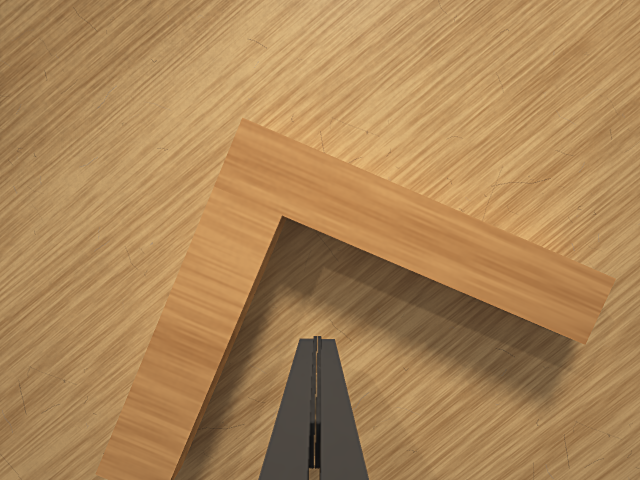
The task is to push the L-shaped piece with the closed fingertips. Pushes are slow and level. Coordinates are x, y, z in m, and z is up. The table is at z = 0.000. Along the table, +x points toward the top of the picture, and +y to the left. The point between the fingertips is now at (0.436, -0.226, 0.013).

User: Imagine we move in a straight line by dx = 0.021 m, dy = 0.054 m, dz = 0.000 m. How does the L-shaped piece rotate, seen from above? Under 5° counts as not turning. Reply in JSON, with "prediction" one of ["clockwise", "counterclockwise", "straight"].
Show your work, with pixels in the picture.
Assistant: The push goes from (316, 355) to (171, 300).
In the picture, it goes mostly left.
The center of mass is at (314, 279).
The push's line passes below the center of mass.
Pushing left, below the center of mass, turns it clockwise.
Answer: {"prediction": "clockwise"}
